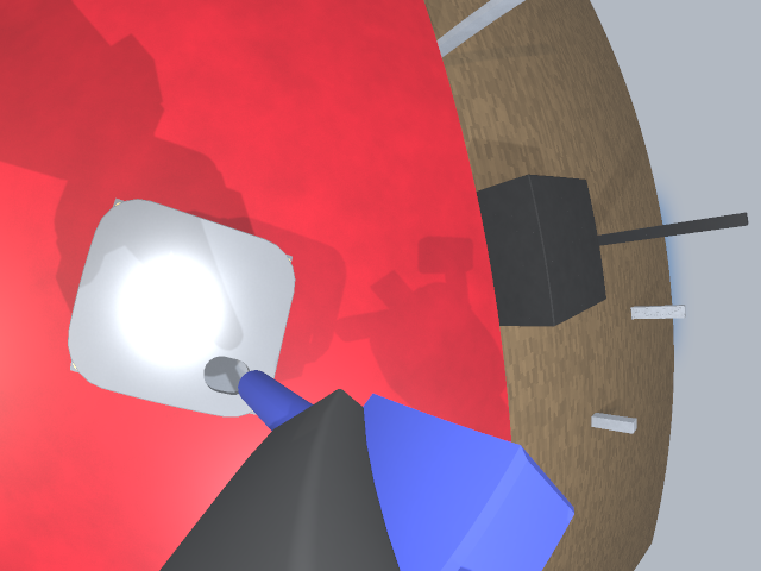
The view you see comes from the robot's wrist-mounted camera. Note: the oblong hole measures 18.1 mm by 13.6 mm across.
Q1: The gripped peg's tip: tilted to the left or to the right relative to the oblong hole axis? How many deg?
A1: Left, 2.1°

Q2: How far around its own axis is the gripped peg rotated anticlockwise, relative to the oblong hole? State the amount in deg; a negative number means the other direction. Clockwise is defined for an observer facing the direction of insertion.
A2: -28.0

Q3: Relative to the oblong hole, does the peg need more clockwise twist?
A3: No.

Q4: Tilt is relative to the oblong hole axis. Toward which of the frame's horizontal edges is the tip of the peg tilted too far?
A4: Toward the top edge

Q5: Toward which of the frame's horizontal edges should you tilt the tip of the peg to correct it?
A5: Toward the bottom edge

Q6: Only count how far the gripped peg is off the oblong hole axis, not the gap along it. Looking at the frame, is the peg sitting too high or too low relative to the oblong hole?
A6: Too low

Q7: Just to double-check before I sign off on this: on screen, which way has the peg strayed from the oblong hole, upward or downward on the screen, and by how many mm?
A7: Downward, 1.8 mm
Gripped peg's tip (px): [260, 391]
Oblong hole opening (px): [227, 375]
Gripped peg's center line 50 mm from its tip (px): [328, 447]
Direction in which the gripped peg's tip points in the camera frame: [-0.54, 0.02, 0.84]
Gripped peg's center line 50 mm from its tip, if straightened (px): [320, 440]
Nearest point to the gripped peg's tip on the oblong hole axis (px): [237, 387]
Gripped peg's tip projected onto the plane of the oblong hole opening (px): [246, 379]
